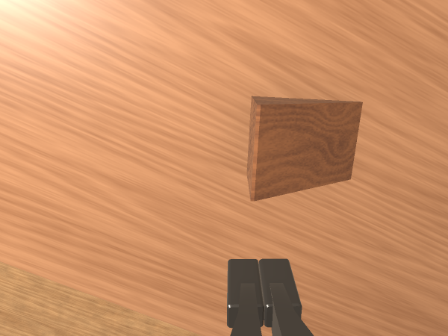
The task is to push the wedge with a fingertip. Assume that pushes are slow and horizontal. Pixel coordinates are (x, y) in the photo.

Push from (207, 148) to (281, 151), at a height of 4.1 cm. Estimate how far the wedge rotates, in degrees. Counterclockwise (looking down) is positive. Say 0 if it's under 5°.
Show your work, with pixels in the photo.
In the photo, it goes mostly right.
The center of mass is at (290, 143). Projected to the push's height, it's at (298, 153).
The push's line passes through the center of mass.
Pushing right, through the center of mass, slides it with almost no turn.
Answer: 0
